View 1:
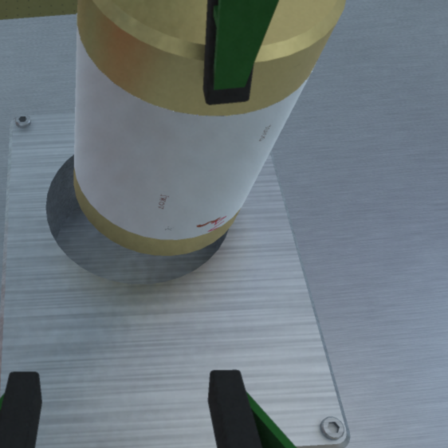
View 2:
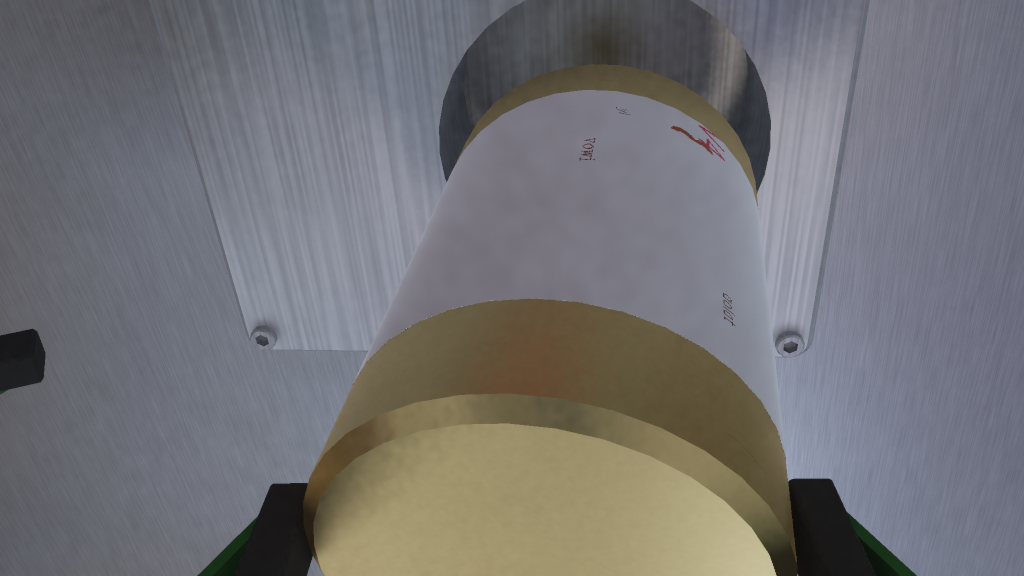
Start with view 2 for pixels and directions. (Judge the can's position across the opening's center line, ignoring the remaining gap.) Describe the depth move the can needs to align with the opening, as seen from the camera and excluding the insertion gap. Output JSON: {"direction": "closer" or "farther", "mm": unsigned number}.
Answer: {"direction": "closer", "mm": 6.2}
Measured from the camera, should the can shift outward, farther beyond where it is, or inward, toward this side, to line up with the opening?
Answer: Inward
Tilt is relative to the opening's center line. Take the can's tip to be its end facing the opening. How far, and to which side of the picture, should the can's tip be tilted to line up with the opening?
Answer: 4° to the left
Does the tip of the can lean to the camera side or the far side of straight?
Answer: It leans to the camera side, by 4°.
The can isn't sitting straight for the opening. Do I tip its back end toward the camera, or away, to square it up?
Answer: Toward
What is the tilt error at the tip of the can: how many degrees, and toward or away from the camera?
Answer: 4° toward the camera
